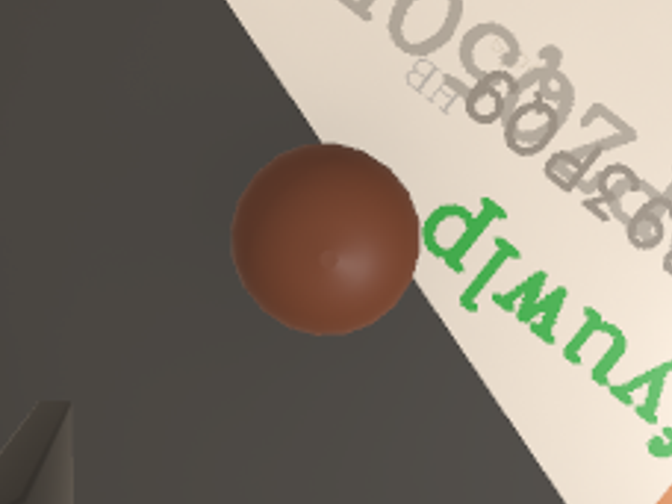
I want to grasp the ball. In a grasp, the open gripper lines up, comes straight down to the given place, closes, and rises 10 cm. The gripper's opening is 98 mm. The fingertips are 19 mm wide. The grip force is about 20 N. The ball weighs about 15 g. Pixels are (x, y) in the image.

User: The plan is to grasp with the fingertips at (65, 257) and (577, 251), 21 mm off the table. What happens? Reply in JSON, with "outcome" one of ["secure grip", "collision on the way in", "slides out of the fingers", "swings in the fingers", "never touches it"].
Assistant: {"outcome": "secure grip"}
